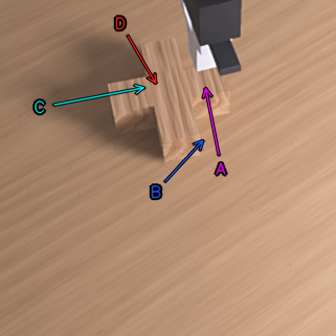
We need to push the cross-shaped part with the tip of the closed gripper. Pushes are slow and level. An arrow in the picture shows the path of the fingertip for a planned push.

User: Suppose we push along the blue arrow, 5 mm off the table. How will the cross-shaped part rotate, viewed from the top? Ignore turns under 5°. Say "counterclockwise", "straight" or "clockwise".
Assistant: counterclockwise
